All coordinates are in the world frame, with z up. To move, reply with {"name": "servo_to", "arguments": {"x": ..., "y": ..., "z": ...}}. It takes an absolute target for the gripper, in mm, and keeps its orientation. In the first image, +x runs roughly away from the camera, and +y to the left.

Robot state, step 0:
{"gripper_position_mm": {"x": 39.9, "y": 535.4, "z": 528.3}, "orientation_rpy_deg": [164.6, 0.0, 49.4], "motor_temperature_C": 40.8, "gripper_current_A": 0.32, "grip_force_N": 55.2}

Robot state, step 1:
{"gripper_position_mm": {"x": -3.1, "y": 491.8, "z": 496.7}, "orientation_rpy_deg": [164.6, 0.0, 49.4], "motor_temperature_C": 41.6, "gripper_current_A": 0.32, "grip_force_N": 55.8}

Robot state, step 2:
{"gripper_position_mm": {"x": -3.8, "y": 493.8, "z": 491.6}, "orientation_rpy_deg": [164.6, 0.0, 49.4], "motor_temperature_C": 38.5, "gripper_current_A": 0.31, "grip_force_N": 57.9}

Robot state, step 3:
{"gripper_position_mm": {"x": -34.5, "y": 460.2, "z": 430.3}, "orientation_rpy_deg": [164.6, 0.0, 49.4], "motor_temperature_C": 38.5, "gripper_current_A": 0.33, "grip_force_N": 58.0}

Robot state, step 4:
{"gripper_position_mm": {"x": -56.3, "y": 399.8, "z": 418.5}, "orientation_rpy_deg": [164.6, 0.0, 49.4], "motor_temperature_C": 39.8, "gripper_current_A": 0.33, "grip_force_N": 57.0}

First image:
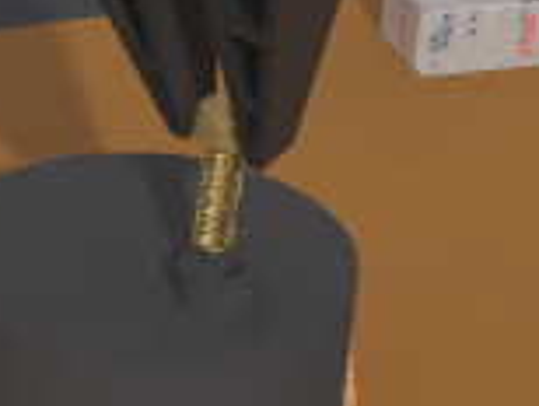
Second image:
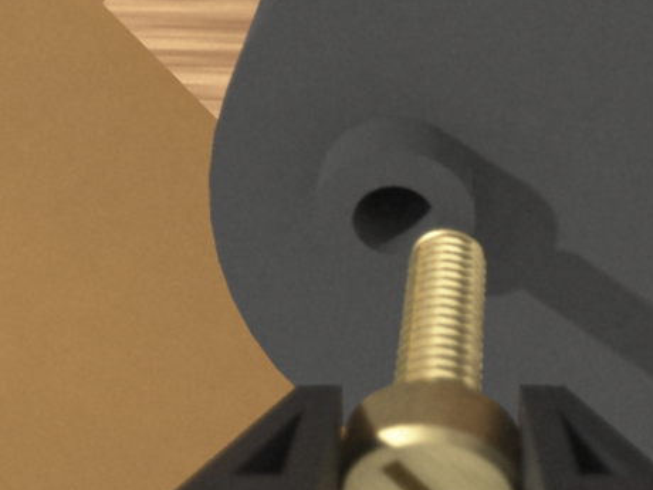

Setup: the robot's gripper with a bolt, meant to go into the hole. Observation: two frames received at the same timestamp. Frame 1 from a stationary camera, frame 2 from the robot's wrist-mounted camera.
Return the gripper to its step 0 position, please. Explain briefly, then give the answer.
Now at {"x": -56.3, "y": 399.8, "z": 418.5}
Move by {"x": 96.2, "y": 135.6, "z": 109.8}
x: -56.3 + 96.2 = 39.9
y: 399.8 + 135.6 = 535.4
z: 418.5 + 109.8 = 528.3
So: {"name": "servo_to", "arguments": {"x": 39.9, "y": 535.4, "z": 528.3}}
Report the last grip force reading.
57.0 N
